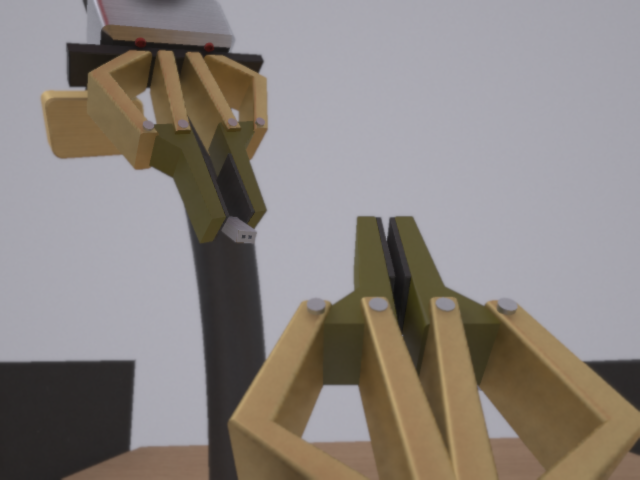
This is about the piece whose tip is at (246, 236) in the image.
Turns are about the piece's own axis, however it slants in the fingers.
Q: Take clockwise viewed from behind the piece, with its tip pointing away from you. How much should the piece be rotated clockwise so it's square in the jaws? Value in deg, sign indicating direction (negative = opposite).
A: 13.5
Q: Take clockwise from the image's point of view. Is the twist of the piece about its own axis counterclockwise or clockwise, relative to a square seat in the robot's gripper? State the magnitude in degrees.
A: Clockwise, 13.5 degrees
